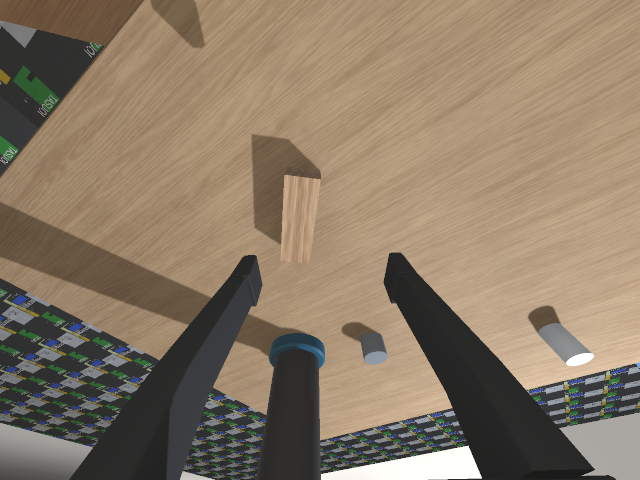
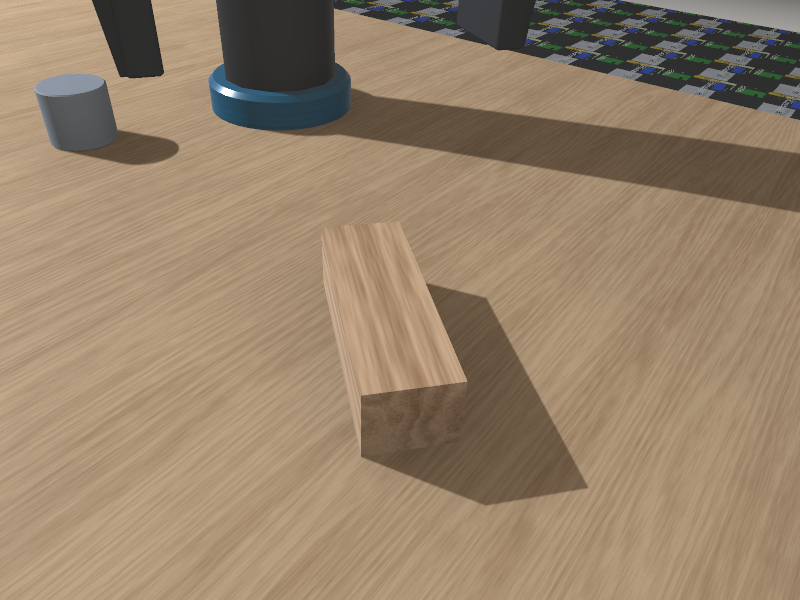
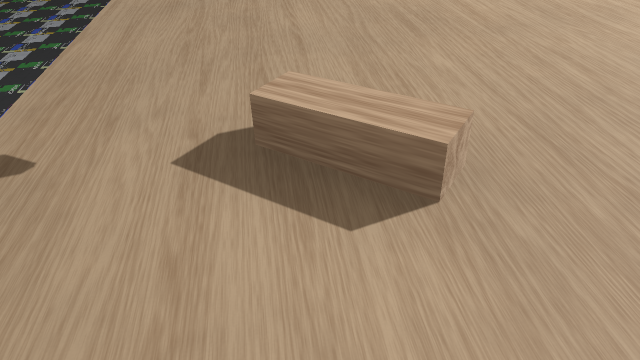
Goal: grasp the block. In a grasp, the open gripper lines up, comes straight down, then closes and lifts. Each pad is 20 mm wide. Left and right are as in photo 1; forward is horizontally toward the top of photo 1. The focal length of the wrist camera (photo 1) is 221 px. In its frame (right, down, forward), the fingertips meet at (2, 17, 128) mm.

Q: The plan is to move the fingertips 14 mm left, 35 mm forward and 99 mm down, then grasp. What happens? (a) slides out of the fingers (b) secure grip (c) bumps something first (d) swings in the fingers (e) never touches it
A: b
